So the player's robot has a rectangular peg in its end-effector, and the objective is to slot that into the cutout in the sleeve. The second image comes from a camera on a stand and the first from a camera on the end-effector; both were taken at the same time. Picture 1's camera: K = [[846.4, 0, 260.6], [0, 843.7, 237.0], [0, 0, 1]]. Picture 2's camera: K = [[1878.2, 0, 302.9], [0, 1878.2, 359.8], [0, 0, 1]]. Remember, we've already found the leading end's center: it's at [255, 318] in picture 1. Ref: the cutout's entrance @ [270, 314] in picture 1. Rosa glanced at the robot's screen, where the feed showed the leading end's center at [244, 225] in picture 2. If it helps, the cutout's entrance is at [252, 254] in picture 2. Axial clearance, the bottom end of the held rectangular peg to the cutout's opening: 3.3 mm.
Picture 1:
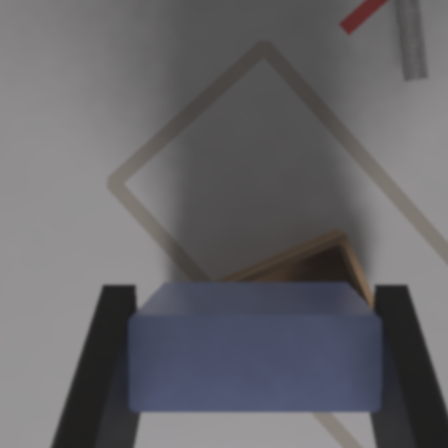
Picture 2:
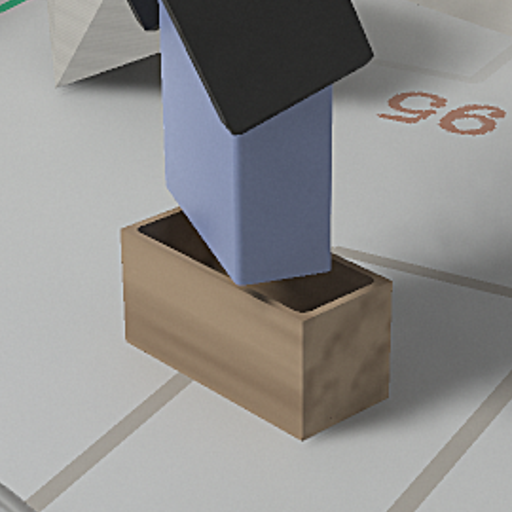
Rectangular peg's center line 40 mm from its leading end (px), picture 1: [255, 363]
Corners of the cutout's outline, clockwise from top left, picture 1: [168, 318], [342, 242], [372, 311], [199, 386]
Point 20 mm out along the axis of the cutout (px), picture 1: [272, 332]
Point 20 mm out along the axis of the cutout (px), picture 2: [251, 126]
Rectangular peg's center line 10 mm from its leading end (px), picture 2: [243, 162]
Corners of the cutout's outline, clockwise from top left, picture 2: [133, 229], [208, 200], [378, 280], [302, 314]
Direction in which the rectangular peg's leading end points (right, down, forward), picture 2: [0.00, 0.87, 0.50]
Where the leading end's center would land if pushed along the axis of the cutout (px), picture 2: [244, 245]
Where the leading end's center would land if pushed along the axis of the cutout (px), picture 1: [255, 316]
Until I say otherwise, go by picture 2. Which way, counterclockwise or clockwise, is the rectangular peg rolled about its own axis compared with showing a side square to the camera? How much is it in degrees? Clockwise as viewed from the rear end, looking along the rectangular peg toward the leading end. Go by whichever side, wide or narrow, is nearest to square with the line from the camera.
Counterclockwise, 18 degrees
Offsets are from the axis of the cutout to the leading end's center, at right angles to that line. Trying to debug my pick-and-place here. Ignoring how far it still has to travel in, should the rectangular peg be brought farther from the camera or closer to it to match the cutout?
Closer
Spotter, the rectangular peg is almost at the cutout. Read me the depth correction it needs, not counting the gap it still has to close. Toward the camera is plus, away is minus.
+2.8 mm
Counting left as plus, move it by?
-1.1 mm
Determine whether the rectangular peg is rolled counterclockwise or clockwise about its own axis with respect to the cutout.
Clockwise
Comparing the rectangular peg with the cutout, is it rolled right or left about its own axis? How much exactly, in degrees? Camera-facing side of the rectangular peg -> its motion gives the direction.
Left, 24 degrees
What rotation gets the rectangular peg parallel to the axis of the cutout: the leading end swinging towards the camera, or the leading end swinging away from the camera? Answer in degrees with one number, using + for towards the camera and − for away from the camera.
0
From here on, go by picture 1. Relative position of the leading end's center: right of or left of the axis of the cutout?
Left
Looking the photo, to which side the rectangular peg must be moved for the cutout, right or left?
Right
